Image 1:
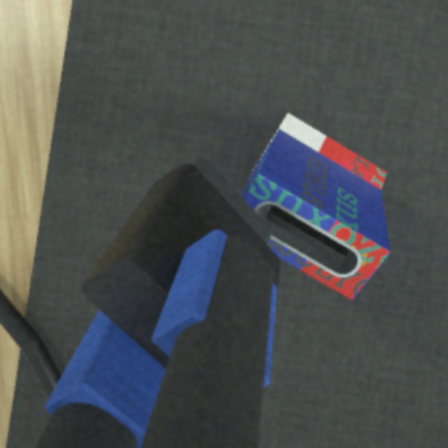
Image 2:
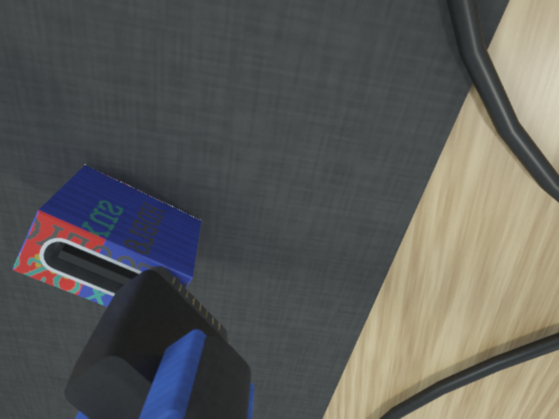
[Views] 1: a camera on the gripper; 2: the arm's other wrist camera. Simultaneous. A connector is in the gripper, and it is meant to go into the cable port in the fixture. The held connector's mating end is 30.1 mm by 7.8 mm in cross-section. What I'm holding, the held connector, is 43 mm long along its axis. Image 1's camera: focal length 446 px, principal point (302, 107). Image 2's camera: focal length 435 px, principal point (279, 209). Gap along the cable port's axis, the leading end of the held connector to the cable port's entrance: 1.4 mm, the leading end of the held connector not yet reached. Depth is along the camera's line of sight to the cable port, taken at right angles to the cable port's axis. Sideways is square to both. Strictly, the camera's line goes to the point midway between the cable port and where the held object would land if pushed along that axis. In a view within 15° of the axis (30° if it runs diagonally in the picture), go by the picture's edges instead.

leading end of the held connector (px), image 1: (229, 201)
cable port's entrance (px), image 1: (306, 239)
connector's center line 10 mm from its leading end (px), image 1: (219, 224)
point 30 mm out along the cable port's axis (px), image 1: (292, 322)
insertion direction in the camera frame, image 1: [0.10, -0.28, 0.96]
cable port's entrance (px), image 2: (104, 274)
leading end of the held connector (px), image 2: (186, 308)
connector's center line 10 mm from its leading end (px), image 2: (181, 329)
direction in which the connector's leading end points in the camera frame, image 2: [-0.08, -0.31, 0.95]
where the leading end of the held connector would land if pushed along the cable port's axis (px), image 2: (187, 305)
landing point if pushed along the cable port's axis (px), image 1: (230, 199)
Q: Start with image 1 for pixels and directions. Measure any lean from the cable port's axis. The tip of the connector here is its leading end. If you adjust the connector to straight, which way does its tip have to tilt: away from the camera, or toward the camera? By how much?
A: Away from the camera, 5 degrees
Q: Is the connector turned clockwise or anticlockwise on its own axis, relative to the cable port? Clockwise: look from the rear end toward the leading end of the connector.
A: clockwise
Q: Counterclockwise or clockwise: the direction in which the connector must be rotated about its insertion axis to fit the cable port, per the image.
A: counterclockwise
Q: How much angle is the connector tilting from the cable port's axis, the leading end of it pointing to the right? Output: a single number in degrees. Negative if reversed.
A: -3
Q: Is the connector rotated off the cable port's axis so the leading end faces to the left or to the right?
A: left
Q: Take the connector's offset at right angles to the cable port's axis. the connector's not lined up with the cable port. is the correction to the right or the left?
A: to the right
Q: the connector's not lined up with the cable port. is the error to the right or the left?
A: to the left
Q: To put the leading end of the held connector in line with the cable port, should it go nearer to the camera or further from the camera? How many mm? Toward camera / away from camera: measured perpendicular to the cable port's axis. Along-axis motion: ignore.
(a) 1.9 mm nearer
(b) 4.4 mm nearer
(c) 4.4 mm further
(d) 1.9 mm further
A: c
